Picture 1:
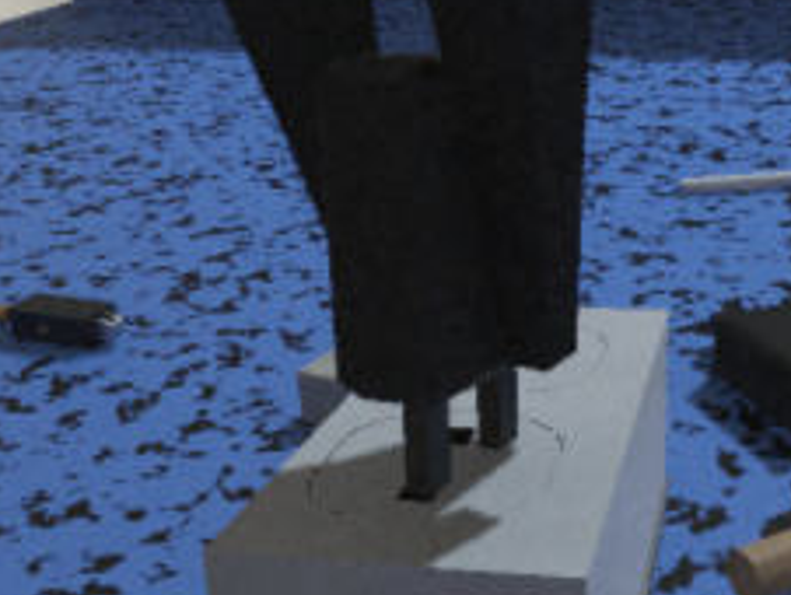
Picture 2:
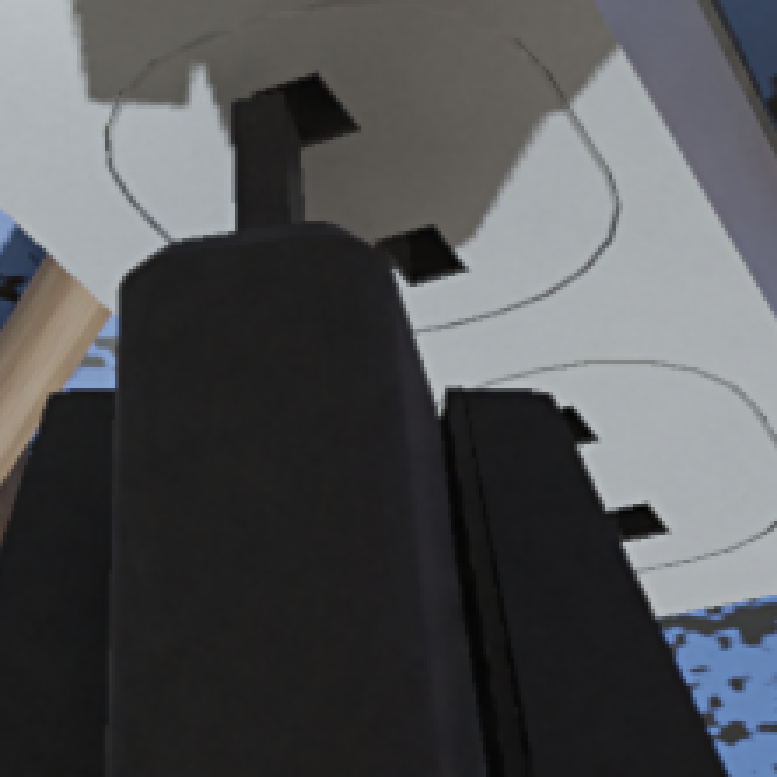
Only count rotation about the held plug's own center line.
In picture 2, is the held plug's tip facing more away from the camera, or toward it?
Away
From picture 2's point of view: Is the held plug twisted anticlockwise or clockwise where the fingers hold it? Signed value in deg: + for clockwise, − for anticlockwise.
-14
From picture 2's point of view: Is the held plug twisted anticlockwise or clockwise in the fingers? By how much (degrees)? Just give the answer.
Anticlockwise, 14°
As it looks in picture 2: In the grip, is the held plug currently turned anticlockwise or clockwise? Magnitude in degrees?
Anticlockwise, 14°
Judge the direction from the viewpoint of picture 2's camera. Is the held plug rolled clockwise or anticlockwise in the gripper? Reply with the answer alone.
Anticlockwise
